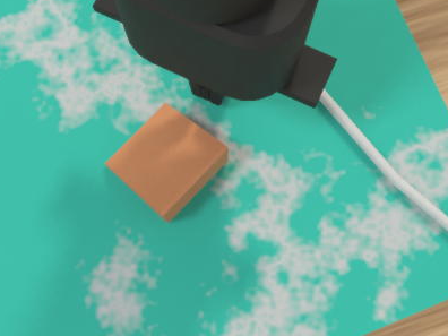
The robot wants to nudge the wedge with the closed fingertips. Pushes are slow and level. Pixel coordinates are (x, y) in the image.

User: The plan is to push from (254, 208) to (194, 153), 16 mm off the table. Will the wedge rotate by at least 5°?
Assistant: Yes.
